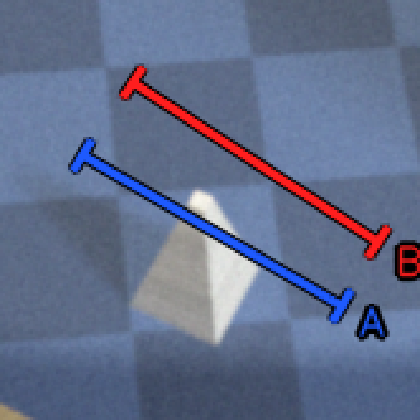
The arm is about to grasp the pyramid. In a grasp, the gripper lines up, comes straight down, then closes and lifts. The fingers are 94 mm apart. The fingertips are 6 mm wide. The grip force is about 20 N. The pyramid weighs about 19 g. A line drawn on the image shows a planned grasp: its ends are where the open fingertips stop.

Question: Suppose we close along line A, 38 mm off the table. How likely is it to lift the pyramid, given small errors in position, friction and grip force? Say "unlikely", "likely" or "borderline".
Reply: likely
